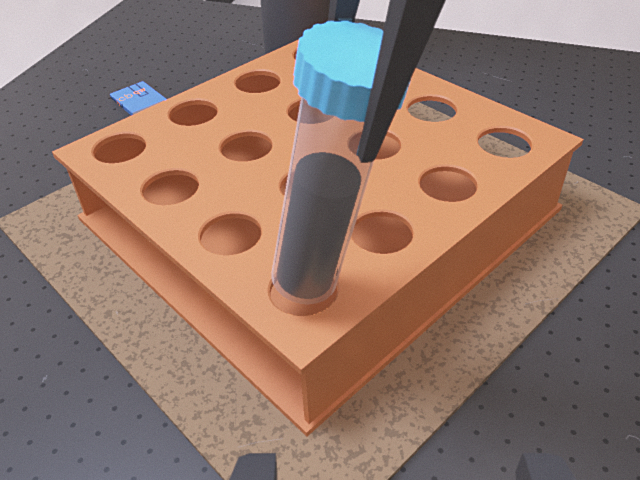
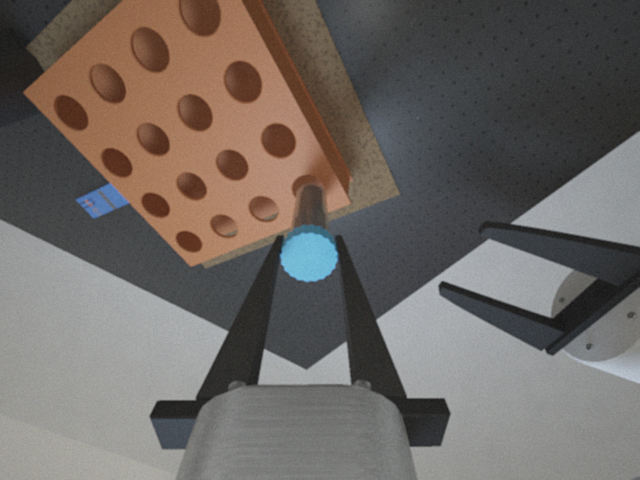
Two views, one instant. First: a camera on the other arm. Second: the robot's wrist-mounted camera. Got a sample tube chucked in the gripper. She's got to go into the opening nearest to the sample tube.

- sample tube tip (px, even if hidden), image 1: (303, 278)
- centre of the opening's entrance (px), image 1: (303, 288)
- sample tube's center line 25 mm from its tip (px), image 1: (313, 238)
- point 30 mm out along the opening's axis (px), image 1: (299, 237)
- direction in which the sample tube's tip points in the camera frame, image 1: [-0.16, 0.66, 0.74]
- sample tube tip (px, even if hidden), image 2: (311, 196)
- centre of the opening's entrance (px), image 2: (308, 190)
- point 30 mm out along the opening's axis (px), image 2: (302, 207)
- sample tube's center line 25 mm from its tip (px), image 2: (311, 207)
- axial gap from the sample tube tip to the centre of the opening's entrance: 10.8 mm
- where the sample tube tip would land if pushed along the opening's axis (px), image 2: (313, 190)
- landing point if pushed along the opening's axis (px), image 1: (305, 296)
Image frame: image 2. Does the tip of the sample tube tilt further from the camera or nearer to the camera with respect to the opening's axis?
further
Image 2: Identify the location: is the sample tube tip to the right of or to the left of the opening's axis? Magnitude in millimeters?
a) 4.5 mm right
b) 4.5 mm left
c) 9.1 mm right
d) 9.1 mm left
a
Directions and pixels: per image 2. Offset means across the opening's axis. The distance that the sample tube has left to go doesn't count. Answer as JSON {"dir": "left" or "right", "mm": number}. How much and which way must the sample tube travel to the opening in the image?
{"dir": "left", "mm": 4.5}
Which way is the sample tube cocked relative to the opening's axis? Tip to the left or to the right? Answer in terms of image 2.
left
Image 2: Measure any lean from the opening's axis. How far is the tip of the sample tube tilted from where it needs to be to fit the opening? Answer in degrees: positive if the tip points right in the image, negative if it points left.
-5°
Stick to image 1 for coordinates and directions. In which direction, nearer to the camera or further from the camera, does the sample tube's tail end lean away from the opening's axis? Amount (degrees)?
5 degrees nearer
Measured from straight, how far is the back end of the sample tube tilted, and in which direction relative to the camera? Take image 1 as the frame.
5°, toward the camera
